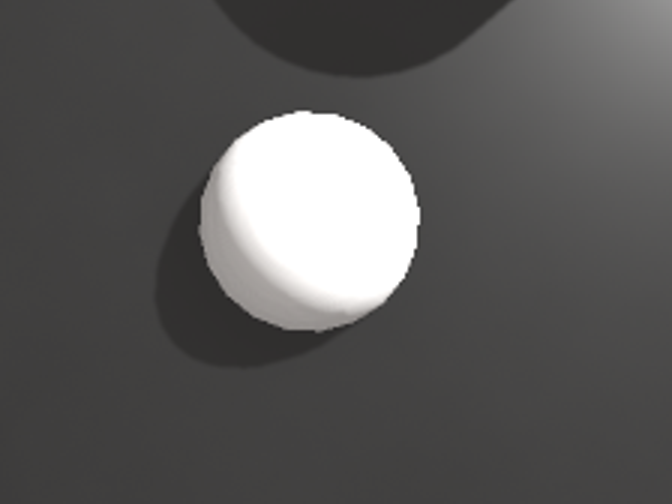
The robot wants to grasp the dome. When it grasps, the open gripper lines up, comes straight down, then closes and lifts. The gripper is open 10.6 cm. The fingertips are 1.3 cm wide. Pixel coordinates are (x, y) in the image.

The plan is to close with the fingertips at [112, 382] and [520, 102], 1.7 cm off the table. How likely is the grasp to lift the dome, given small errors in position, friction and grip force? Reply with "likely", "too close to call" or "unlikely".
too close to call
